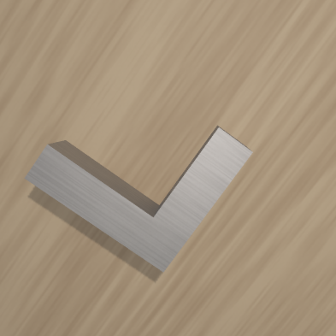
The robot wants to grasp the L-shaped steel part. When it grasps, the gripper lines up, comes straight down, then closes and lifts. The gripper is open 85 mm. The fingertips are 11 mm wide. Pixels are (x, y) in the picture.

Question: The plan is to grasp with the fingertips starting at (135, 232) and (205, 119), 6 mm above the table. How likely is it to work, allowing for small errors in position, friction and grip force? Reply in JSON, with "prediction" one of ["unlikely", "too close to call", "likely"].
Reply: {"prediction": "too close to call"}
